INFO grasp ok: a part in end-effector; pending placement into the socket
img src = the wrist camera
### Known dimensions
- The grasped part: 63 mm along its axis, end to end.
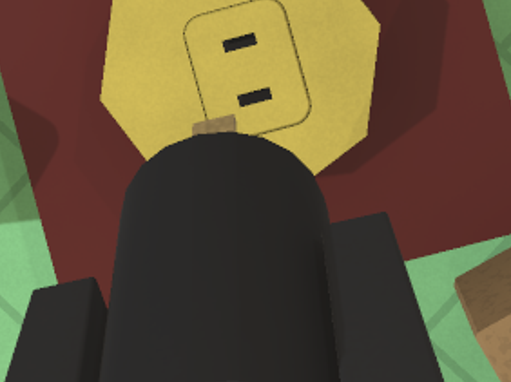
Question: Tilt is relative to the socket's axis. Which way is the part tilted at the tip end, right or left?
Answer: Left
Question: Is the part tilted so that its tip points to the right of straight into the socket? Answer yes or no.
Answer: no
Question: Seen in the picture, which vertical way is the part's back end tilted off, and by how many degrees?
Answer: Down, 21°
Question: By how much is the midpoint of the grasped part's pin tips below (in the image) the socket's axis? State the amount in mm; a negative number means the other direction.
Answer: -0.2
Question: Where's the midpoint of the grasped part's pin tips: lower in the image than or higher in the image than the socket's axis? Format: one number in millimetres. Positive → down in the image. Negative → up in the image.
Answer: -0.2
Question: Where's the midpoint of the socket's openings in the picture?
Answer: (247, 69)
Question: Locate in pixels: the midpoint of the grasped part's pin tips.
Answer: (225, 157)
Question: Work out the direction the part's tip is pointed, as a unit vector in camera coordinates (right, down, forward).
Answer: [0.00, -0.35, 0.94]
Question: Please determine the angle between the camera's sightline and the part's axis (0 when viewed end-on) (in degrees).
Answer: 33°
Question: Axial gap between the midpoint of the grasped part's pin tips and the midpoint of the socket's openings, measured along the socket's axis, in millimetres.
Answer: Unclear from nearly end-on: roughly 84 to 112 mm. A look from the side would settle it.
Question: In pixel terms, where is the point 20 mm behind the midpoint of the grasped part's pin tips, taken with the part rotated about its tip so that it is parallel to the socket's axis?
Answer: (217, 190)
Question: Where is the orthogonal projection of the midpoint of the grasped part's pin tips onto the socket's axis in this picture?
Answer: (224, 158)
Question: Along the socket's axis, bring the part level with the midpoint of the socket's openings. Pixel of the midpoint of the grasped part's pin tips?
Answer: (247, 68)
